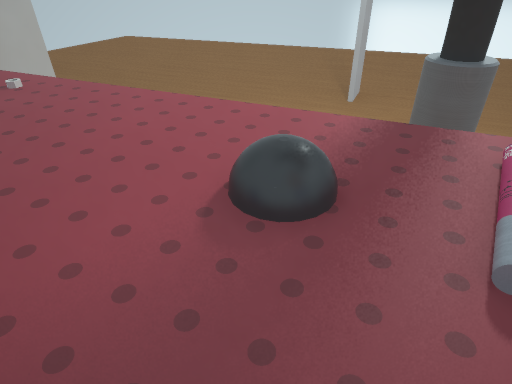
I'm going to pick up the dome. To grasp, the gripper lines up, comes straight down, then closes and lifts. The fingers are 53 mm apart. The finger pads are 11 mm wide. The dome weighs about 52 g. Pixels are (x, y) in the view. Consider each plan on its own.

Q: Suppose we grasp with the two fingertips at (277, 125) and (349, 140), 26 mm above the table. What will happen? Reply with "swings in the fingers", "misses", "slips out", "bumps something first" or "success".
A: misses

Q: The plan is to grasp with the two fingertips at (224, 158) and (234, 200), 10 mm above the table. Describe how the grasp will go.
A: A finger catches its edge, and pushes it aside.
